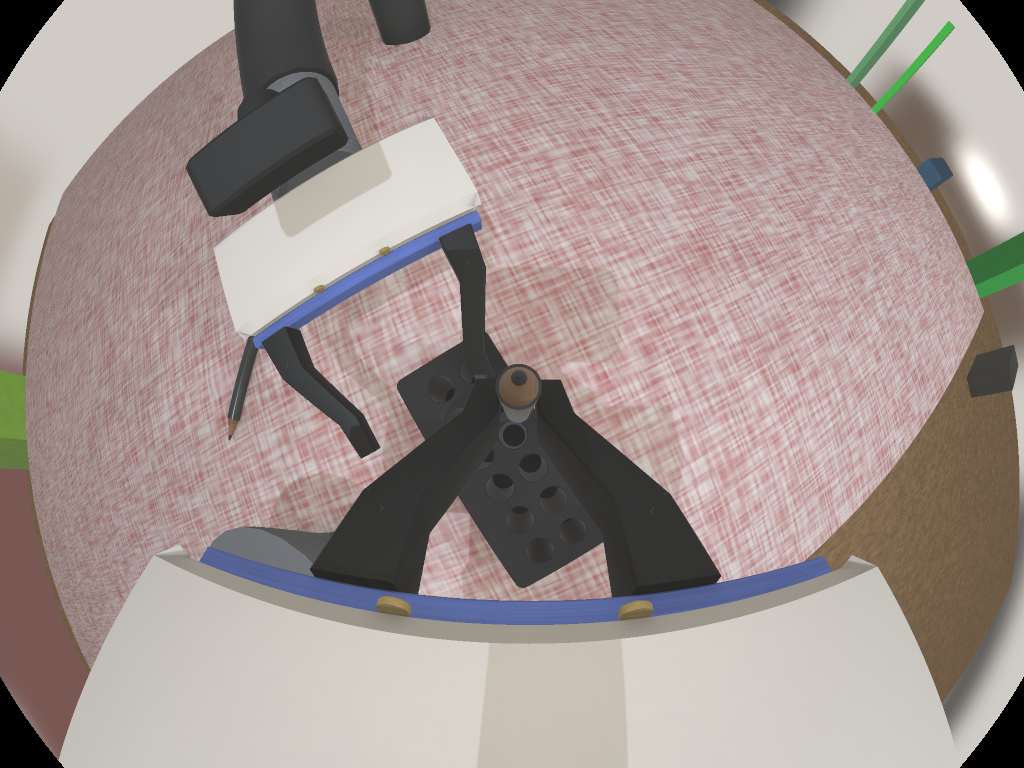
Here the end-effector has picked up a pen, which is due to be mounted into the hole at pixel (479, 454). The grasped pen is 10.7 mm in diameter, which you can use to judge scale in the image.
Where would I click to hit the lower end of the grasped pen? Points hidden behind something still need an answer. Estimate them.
[517, 411]

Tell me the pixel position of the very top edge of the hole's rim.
[479, 440]

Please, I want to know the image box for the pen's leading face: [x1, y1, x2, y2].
[508, 401, 527, 420]

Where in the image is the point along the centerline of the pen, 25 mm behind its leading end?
[517, 406]

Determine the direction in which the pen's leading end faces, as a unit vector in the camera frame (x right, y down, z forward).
[0.01, 0.14, 0.99]

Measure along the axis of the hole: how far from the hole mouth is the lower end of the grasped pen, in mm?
Unclear from nearly end-on: probably 2 to 21 mm. A side view would help.

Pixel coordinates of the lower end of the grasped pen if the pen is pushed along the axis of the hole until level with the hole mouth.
[517, 412]

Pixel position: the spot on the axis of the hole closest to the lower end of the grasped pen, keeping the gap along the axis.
[478, 455]

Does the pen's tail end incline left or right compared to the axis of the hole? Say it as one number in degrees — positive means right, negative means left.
0

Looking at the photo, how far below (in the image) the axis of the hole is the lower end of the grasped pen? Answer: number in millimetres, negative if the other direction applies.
-20

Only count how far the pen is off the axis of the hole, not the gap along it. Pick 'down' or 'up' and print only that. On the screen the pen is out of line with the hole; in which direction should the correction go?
down

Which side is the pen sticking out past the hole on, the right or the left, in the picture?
right

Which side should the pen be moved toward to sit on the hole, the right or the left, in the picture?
left
